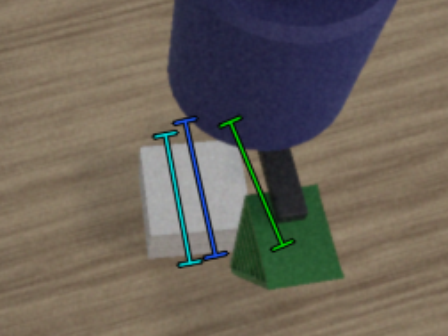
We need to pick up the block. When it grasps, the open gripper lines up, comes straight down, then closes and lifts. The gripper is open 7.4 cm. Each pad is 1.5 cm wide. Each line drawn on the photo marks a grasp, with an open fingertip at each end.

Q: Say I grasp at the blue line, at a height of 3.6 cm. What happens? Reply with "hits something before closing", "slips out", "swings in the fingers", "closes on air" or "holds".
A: closes on air
